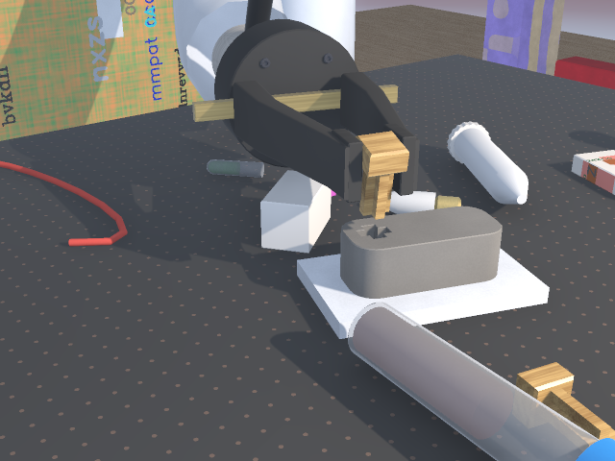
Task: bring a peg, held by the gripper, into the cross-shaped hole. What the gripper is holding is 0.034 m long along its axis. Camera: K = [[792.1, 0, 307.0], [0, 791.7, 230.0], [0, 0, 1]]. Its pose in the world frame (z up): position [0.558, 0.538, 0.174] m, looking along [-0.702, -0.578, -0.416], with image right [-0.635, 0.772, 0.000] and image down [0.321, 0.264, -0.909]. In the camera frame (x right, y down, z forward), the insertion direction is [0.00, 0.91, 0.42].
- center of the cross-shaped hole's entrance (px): (373, 231)
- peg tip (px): (374, 210)
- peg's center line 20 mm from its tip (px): (378, 171)
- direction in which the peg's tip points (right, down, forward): [-0.04, 0.80, 0.60]
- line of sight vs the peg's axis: 55°
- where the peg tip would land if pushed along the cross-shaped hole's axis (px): (373, 231)
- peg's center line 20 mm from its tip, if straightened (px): (376, 166)
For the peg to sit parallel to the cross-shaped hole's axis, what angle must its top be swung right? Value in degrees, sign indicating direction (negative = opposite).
-3
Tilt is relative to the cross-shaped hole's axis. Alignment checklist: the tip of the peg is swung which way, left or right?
left
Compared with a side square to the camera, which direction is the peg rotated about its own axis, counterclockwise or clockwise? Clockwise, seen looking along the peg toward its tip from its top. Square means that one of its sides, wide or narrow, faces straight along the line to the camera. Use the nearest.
counterclockwise
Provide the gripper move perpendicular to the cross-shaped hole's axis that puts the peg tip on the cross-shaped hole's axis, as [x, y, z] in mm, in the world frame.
[0.1, 0.3, 0.0]
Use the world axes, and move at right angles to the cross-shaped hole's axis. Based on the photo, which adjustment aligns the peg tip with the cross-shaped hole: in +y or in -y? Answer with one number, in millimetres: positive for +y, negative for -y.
0
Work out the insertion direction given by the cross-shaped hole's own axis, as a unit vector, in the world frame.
[0.00, 0.00, -1.00]
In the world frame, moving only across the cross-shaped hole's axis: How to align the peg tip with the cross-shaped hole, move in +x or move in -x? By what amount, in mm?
0 mm
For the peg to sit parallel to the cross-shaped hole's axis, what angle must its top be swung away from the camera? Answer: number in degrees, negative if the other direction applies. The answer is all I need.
12
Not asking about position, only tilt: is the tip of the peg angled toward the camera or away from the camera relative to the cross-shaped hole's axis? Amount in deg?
12° away
